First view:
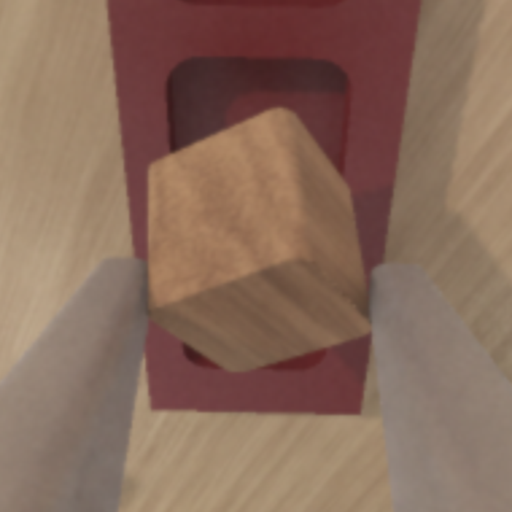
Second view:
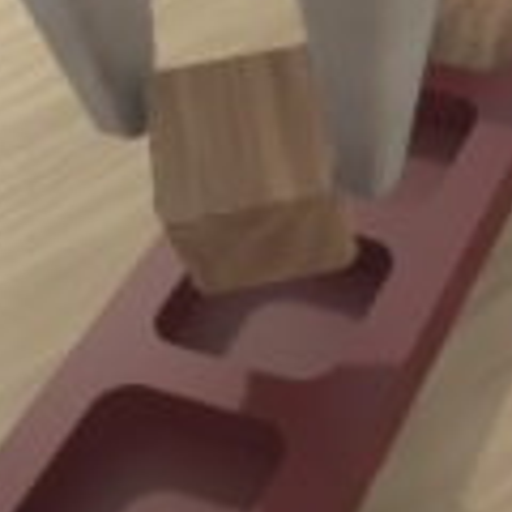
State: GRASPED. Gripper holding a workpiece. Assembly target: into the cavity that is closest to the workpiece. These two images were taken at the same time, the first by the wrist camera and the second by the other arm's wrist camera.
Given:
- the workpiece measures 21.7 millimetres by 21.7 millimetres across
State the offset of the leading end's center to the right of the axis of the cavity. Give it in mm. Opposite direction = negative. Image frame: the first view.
-0.6
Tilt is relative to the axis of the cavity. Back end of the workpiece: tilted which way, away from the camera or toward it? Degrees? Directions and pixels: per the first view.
Away from the camera, 20°
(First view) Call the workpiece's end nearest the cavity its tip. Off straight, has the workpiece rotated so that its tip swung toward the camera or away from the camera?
Toward the camera
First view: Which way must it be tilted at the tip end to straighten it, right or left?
right
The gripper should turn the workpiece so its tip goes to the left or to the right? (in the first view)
So the tip goes to the right.
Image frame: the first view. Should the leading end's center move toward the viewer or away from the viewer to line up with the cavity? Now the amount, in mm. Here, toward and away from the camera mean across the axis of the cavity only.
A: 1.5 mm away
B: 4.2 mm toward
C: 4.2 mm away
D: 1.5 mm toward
A
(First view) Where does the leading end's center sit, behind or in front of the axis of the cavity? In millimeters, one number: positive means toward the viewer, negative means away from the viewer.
1.5
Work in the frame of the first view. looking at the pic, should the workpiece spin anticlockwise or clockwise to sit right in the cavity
clockwise
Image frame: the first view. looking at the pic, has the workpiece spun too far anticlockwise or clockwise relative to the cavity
anticlockwise
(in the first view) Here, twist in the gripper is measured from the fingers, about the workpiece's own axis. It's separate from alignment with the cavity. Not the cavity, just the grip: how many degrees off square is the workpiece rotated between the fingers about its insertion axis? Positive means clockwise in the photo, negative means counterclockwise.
-29°
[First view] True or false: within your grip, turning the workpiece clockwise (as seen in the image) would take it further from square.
False
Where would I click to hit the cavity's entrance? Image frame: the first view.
[257, 144]
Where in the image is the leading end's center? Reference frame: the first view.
[252, 181]
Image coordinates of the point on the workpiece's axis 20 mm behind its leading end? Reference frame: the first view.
[263, 306]
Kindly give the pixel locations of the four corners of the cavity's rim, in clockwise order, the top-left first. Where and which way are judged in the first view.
[163, 55], [355, 59], [339, 221], [173, 217]
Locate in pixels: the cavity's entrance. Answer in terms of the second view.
[276, 290]
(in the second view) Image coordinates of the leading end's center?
[268, 208]
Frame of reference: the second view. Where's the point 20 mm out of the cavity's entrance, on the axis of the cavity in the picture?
[262, 184]
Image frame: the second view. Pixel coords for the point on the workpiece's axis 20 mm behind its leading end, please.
[241, 138]
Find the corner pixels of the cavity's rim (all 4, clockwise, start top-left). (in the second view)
[234, 203], [405, 247], [324, 388], [139, 336]
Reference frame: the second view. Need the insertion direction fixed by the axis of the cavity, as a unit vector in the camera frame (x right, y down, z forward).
[0.00, 0.80, 0.60]
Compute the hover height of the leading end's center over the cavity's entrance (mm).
14.1 mm
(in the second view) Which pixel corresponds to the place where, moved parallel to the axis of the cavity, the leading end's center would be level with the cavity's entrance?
[278, 281]
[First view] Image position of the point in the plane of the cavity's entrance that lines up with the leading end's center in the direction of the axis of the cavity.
[254, 135]
